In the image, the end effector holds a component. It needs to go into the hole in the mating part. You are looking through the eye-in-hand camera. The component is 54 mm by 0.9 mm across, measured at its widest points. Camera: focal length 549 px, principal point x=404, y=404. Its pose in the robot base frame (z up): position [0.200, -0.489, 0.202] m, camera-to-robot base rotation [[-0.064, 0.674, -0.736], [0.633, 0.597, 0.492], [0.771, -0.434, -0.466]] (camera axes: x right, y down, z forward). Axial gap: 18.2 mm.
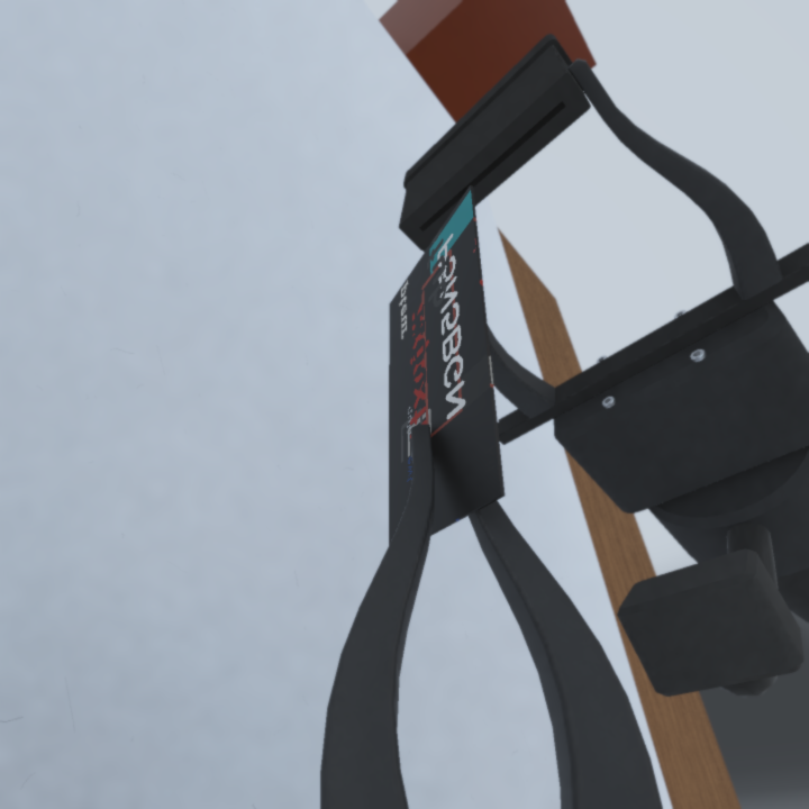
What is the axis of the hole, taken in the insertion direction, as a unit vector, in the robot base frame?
[-1.00, 0.00, 0.02]
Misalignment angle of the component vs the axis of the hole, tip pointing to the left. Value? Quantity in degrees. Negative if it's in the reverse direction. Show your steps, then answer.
Tip at x=425, y=252
50 mm back along its center line: x=431, y=395
If it were straight, that would be at x=414, y=353
The difference has a component of 16.3 px to the right
At about 4.01 px/mm, that's 16.3 / 4.01 = 4.1 mm
Its rear end leans asin(4.1 / 50) = 5° that way, so its tip points to the left
So: 5
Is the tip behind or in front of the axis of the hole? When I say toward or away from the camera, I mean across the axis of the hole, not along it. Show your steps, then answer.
Tip at x=425, y=252, hole at x=486, y=172
Gap along the axis ≈ 18.2 mm
Pushed straight in, it lands at x=428, y=225
Its miss has a component of 53.4 px away from the viewer
Scale that way ≈ 3.11 px/mm
Offset = 53.4 / 3.11 = 17.2 mm
So: Behind
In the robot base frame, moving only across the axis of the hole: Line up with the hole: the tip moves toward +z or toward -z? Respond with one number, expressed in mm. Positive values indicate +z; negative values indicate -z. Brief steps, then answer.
Move to the right ≈ 17.5 mm, along [0.02, 0.61, 0.79]
Move away from the viewer ≈ -17.1 mm, along [-0.02, 0.79, -0.61]
z: 17.5 × 0.79 + -17.1 × -0.61 = 24.3 mm
So: 24.3
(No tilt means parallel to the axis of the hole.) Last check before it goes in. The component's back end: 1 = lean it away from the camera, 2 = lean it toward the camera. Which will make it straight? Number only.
2
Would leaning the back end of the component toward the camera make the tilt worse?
No
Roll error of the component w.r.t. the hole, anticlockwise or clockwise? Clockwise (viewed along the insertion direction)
Anticlockwise
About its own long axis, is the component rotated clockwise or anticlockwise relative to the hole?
Anticlockwise
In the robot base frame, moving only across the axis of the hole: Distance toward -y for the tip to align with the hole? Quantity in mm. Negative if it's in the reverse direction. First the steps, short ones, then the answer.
Move to the right ≈ 17.5 mm, along [0.02, 0.61, 0.79]
Move away from the viewer ≈ -17.1 mm, along [-0.02, 0.79, -0.61]
y: 17.5 × 0.61 + -17.1 × 0.79 = -2.8 mm
So: 2.8
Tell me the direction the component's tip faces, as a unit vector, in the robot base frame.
[-0.94, -0.30, 0.15]
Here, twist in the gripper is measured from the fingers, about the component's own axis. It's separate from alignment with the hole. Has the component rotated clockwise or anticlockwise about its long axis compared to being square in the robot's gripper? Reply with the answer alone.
Clockwise
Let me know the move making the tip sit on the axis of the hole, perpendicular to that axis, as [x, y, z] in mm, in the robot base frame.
[0.6, -2.9, 24.3]
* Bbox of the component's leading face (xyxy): [390, 188, 470, 302]
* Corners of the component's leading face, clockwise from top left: x=467, y=188, x=470, y=189, x=393, y=302, x=390, y=301
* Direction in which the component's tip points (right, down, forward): [-0.01, -0.88, 0.48]
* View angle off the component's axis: 46°
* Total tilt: 19°
